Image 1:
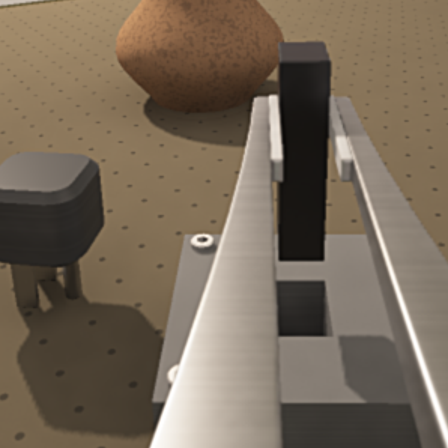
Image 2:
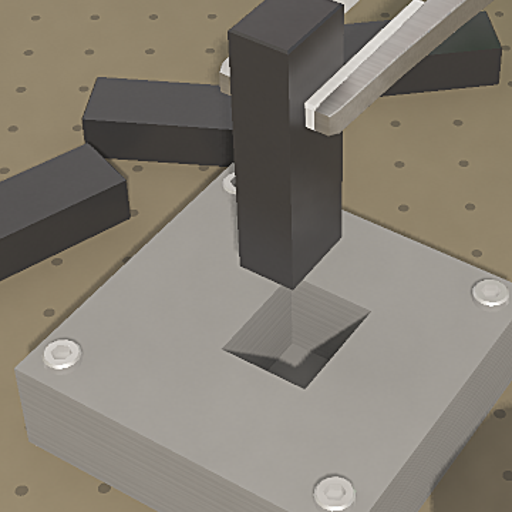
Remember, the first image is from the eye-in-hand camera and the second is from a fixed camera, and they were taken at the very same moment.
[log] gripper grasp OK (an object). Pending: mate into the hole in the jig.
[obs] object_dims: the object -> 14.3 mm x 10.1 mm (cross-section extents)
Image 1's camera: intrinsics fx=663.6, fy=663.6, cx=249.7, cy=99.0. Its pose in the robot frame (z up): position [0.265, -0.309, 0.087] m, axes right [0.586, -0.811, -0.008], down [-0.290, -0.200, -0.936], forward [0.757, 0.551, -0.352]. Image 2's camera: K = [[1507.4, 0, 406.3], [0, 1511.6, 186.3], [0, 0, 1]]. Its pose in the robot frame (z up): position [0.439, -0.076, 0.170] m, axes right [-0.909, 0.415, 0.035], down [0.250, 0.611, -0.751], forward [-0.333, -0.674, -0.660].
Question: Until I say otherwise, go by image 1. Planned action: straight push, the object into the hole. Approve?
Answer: Yes. It's lined up and straight, so push it straight in.
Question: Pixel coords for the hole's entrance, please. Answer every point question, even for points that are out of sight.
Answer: (294, 306)
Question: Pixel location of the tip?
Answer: (299, 244)
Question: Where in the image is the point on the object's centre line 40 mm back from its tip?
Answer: (302, 79)
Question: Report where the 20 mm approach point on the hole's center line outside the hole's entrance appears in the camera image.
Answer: (295, 234)
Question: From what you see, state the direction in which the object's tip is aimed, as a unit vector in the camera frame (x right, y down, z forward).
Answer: [0.01, 0.94, 0.35]
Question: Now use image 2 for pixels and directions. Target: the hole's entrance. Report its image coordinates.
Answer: (297, 329)
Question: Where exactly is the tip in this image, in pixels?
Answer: (291, 253)
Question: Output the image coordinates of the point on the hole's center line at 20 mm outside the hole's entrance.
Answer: (296, 243)
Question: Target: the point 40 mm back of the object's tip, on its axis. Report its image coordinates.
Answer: (287, 51)
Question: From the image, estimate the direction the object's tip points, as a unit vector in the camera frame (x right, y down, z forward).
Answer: [-0.04, 0.75, 0.66]
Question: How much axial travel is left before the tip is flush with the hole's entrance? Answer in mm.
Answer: 17.4 mm
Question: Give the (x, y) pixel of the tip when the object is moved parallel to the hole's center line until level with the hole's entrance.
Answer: (293, 327)
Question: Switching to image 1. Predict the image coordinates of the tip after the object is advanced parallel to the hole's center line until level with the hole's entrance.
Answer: (298, 306)
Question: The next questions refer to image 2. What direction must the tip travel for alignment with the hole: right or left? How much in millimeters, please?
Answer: right, 0.8 mm
